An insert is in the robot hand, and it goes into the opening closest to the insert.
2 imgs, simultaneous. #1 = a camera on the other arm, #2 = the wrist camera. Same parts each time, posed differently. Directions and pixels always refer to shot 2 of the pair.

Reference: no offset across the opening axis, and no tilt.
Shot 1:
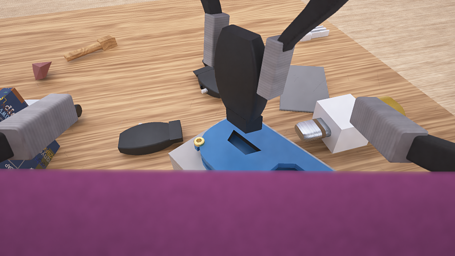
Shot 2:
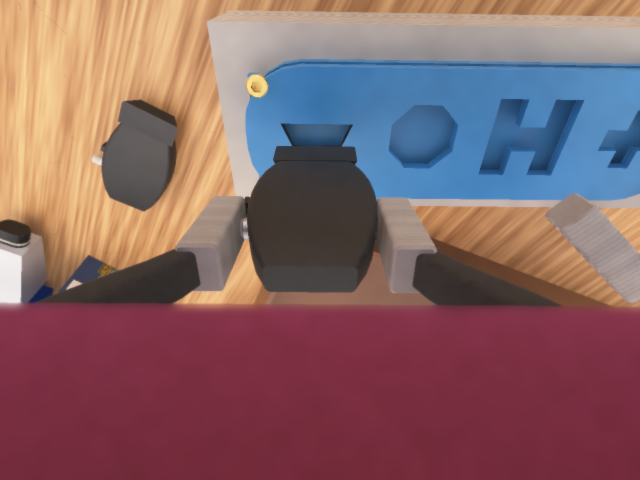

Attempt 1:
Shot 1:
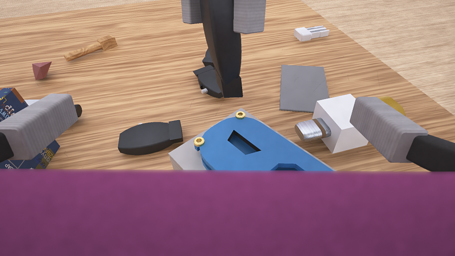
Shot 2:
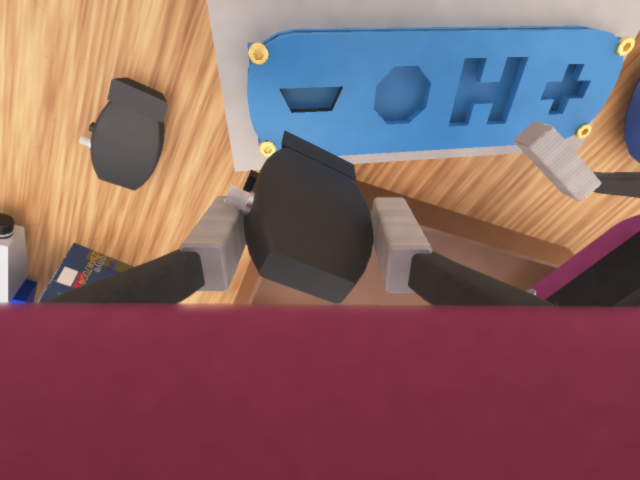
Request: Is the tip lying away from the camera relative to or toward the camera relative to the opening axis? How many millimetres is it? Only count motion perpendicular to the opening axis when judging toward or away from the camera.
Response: away, 2.6 mm

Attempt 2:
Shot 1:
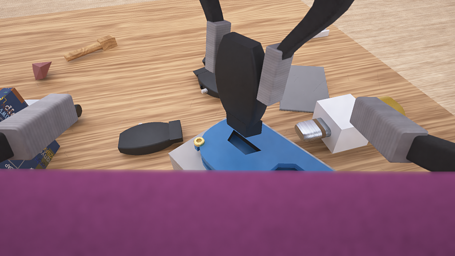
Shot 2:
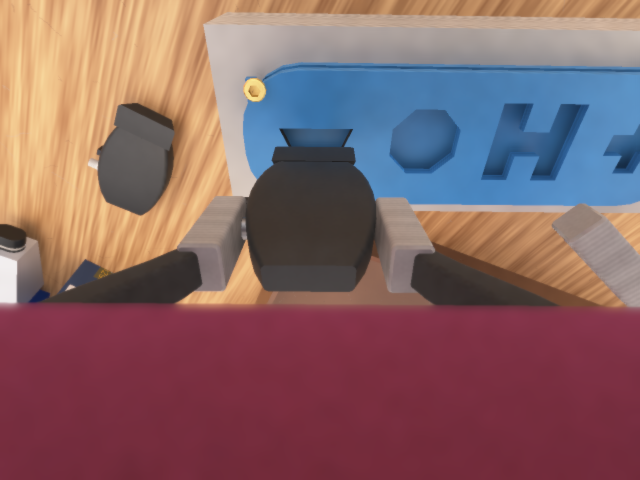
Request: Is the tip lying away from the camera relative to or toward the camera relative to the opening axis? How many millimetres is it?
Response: toward, 0.1 mm
